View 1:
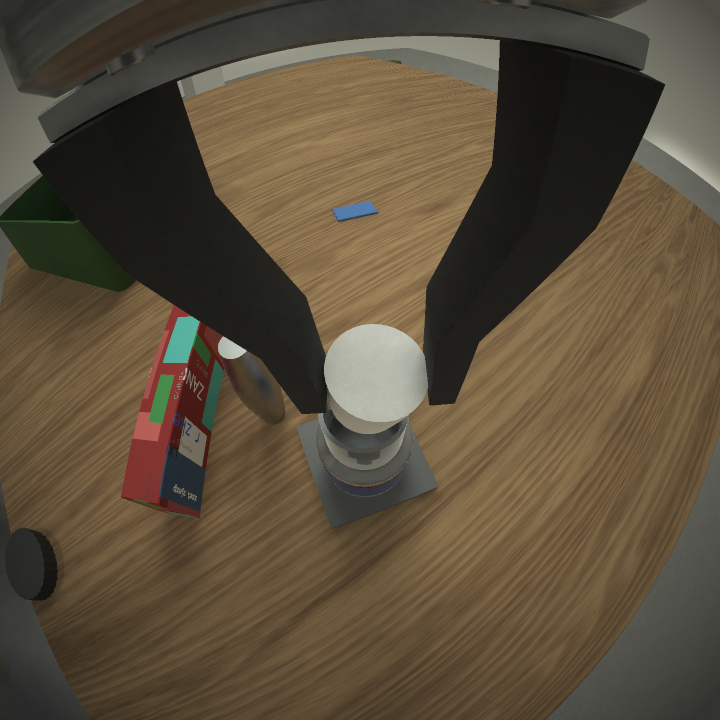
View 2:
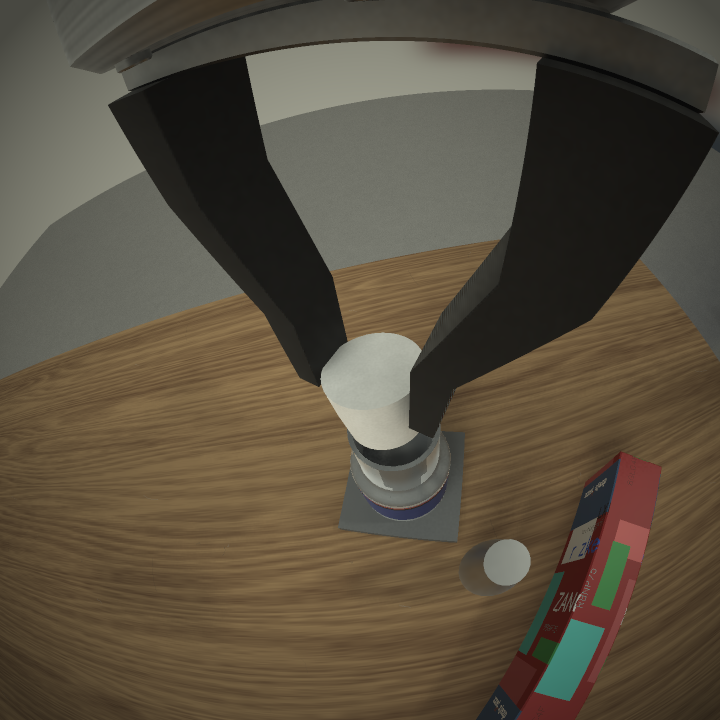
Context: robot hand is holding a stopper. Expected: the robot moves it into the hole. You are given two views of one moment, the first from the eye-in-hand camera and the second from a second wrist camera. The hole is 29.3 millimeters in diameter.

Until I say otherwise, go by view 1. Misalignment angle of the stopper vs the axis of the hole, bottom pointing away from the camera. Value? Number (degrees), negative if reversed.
6
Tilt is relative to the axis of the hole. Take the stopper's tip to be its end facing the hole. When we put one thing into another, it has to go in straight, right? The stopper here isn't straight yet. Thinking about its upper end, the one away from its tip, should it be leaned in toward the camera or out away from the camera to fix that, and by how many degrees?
Out away from the camera, 6 degrees.
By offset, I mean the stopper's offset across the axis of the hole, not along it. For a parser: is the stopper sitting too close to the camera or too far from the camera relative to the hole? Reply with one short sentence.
It is too far from the camera.
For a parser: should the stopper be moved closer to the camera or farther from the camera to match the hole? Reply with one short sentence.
It should be moved closer to the camera.
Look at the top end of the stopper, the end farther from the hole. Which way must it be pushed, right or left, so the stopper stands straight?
Left
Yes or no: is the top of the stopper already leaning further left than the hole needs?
no
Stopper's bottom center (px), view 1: [366, 397]
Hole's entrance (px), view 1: [363, 409]
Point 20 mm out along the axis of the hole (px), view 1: [362, 383]
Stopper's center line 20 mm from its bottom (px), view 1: [376, 374]
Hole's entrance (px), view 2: [393, 426]
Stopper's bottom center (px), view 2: [386, 416]
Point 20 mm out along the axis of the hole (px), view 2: [387, 397]
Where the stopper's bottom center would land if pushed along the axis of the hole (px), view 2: [388, 427]
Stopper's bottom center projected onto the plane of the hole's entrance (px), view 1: [367, 407]
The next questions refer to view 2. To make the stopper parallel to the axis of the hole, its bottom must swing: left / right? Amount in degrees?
Left, 2°
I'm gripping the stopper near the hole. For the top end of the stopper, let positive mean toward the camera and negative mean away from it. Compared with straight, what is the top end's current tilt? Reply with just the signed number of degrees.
-10
